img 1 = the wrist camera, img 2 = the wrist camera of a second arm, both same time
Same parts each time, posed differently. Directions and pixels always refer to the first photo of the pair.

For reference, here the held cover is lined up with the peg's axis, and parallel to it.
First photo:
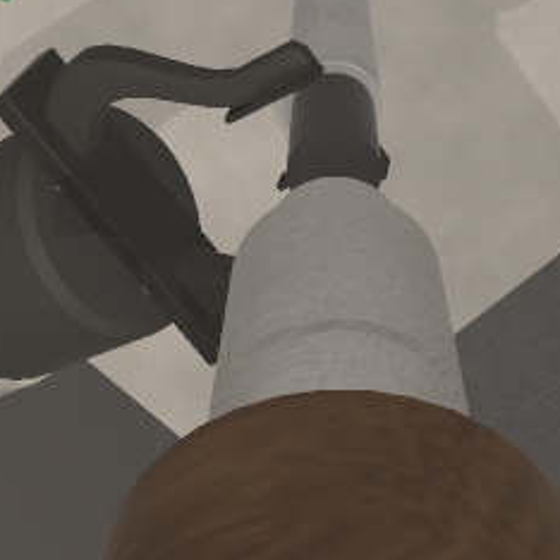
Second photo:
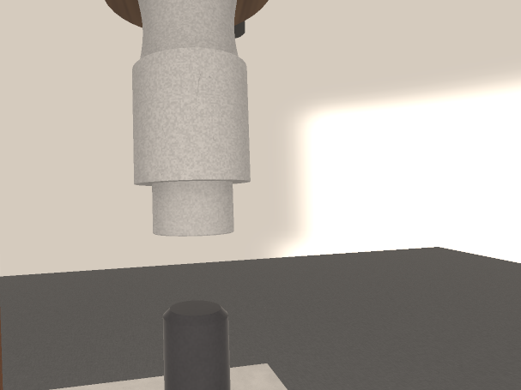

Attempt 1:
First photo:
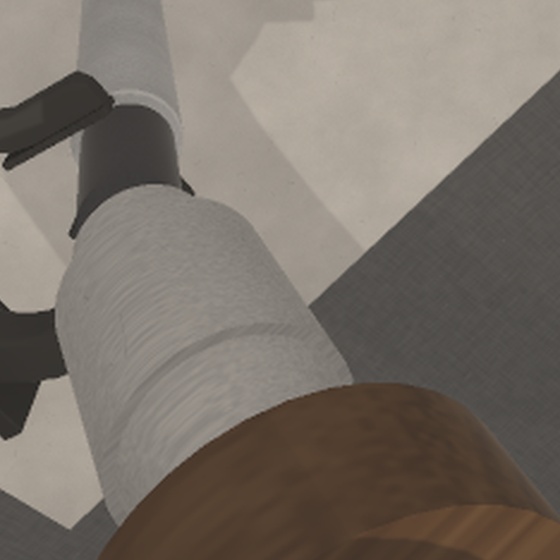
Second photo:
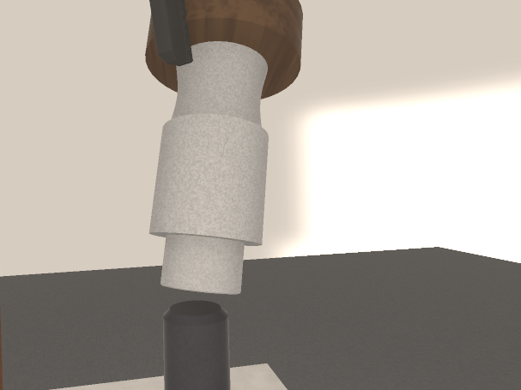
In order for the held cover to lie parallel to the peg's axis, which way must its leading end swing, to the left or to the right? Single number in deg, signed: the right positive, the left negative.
12
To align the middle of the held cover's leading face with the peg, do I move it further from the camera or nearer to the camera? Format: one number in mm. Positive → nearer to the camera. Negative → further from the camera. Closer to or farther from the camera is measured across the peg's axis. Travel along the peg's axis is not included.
0.7
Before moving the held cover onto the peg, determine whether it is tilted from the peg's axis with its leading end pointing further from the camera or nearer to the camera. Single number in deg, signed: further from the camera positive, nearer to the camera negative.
-1
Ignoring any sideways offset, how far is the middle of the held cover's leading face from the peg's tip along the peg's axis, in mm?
4.9 mm

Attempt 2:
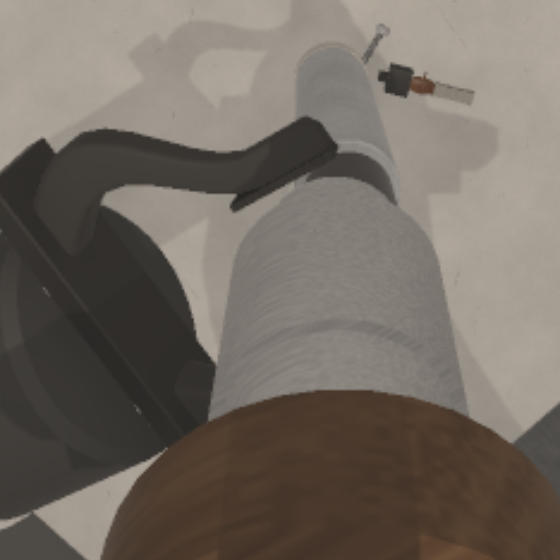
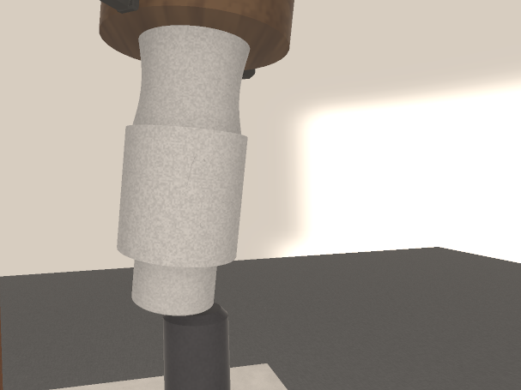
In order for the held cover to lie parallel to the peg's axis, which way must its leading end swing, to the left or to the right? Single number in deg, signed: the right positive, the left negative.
-3
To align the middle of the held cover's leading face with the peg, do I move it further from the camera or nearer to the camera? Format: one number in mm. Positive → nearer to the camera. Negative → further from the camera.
-5.3
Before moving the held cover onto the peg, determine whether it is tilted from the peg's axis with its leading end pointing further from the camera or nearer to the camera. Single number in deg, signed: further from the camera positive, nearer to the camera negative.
-9
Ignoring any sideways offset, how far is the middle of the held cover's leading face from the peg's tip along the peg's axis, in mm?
2.8 mm

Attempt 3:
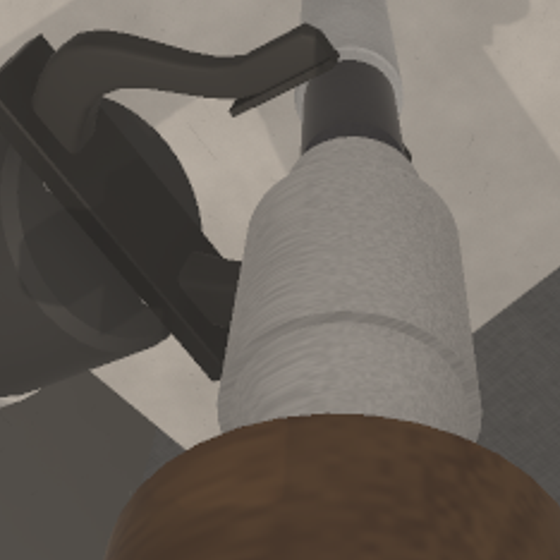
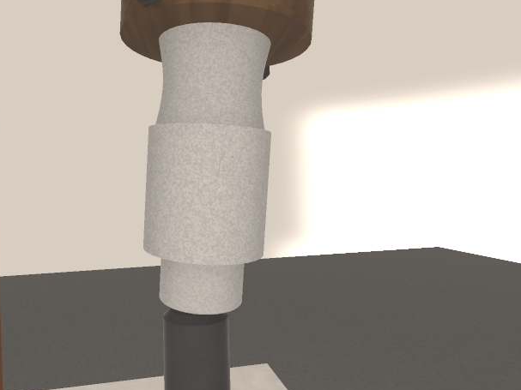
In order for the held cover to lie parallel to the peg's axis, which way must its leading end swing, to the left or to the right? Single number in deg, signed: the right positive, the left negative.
-3
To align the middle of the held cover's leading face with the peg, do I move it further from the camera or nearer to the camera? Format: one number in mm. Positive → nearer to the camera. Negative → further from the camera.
1.8
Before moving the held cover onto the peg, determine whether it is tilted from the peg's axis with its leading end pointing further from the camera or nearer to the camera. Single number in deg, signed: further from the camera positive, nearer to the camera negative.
-7
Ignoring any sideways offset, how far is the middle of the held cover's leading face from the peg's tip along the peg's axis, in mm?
2.9 mm

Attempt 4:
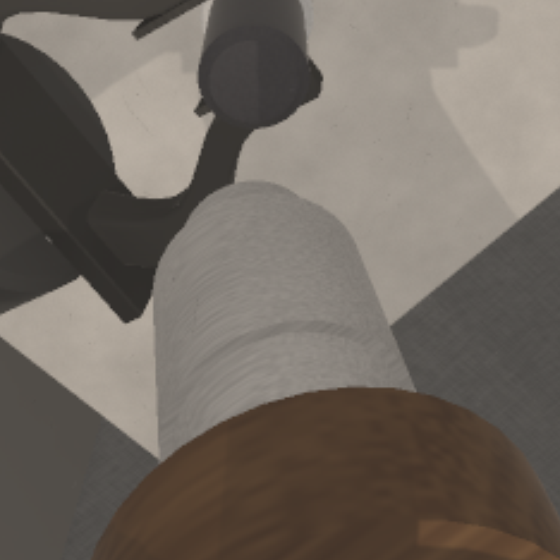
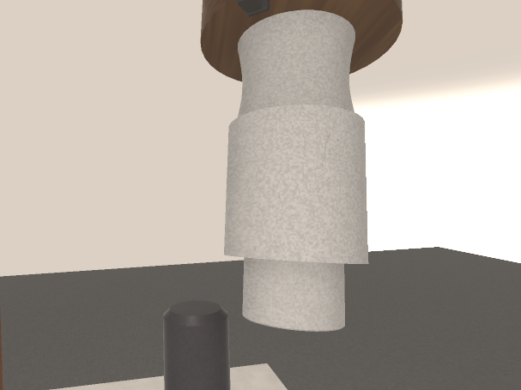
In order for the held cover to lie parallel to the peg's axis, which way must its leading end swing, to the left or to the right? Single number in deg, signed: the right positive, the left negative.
8
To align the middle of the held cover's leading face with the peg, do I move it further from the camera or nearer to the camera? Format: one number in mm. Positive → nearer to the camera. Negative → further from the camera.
28.3
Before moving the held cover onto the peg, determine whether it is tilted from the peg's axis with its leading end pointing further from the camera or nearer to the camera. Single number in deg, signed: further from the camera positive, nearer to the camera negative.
1
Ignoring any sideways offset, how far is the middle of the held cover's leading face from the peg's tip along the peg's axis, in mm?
1.7 mm
